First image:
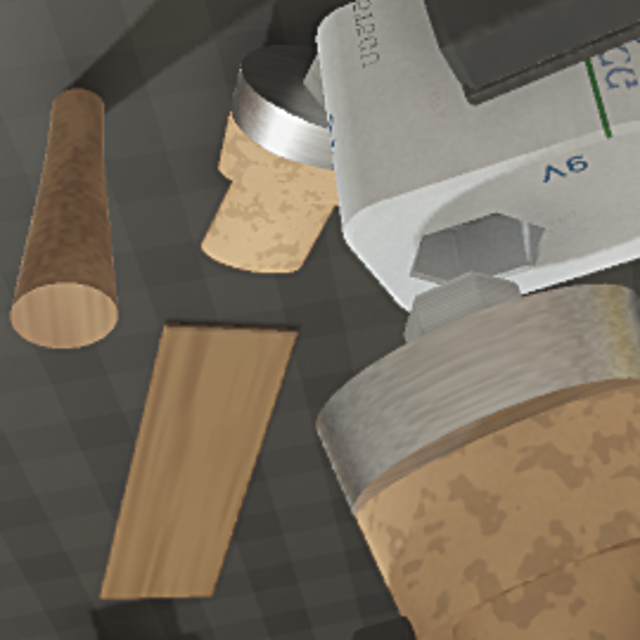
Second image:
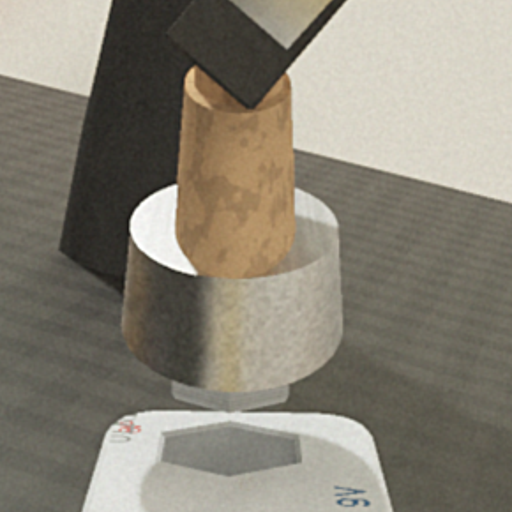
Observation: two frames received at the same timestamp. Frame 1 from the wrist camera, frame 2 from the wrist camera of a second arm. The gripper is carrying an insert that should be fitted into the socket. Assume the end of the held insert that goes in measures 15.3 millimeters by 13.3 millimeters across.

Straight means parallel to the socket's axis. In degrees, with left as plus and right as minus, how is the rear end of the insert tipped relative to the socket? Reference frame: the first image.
-7°
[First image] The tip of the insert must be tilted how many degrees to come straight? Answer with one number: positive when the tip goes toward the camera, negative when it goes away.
+2°
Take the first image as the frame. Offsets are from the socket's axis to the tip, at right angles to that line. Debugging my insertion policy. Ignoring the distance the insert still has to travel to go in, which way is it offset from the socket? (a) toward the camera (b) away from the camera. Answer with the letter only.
b
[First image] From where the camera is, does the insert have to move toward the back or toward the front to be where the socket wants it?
front
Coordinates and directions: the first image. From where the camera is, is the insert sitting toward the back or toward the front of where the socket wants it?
back
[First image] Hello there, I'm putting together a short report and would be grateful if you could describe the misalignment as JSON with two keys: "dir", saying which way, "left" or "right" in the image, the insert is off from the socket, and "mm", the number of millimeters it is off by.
{"dir": "left", "mm": 4}
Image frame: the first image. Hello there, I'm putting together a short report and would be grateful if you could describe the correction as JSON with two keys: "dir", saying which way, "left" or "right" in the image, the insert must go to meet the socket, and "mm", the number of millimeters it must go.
{"dir": "right", "mm": 4}
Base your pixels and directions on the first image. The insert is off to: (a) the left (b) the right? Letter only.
a
